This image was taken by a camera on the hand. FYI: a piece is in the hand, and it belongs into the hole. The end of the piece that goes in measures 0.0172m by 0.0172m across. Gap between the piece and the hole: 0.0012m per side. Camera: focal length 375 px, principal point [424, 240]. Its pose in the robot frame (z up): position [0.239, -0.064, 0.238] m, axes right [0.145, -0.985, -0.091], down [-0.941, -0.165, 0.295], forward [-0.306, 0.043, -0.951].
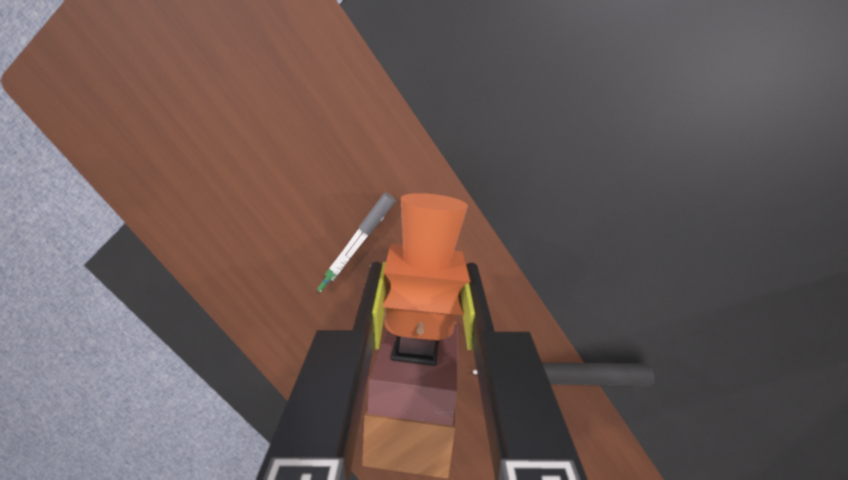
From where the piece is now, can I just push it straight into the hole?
No. Tilt the piece's back end 3 deg farther from the camera, pivoting on its tip. Roll it 5 deg clockwise, as seen from its back end. Then slide it straight in.

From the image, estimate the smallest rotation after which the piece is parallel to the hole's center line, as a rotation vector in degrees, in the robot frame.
[0, 3, 2]

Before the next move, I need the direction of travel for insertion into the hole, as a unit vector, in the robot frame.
[-1.00, -0.06, 0.00]

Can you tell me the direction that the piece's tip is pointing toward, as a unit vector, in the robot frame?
[-1.00, -0.03, -0.05]
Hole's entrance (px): [416, 346]
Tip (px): [416, 344]
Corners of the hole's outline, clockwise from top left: [400, 334], [435, 338], [433, 360], [394, 355]
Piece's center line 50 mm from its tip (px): [427, 256]
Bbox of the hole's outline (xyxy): [394, 334, 435, 360]
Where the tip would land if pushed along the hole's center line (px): [416, 346]
